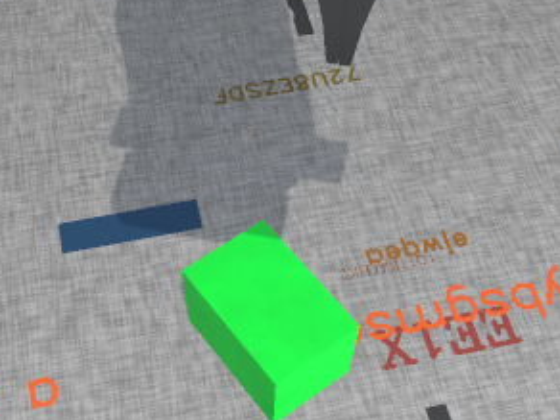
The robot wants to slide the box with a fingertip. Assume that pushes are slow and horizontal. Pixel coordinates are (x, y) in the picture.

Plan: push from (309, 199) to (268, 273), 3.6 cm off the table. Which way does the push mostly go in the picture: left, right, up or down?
down

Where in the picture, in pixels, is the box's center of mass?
(268, 322)

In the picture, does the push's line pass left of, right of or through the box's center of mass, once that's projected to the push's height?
Left of it

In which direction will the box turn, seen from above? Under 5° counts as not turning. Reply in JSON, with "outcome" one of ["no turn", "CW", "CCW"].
{"outcome": "CCW"}
